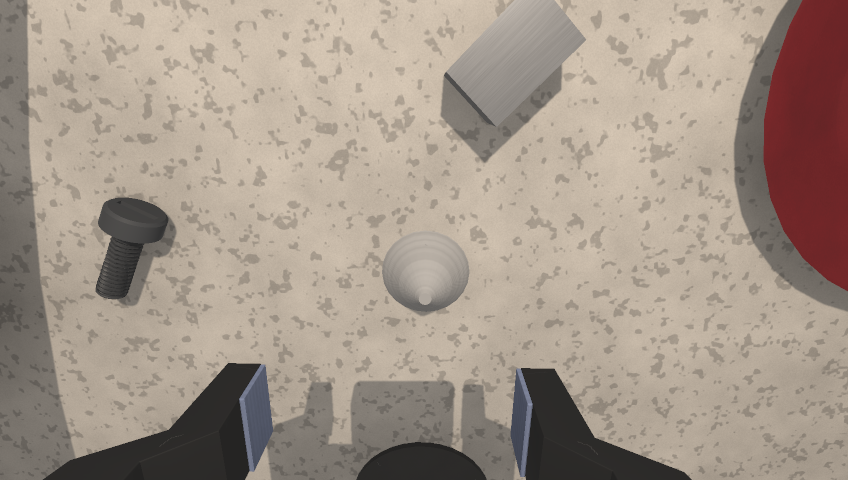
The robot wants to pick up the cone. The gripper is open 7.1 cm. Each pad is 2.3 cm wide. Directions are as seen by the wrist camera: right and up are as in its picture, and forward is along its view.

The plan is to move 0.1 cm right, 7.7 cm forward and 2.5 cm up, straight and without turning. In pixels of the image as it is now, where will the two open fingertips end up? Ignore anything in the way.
[330, 284] and [481, 287]

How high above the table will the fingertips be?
5.4 cm

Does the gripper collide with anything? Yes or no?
No

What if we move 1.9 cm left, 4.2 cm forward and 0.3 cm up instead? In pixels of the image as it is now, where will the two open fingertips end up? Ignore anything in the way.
[258, 351] and [440, 354]

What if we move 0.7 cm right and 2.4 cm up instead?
[294, 314] and [537, 318]

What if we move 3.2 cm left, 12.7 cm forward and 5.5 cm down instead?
[290, 413] and [412, 415]
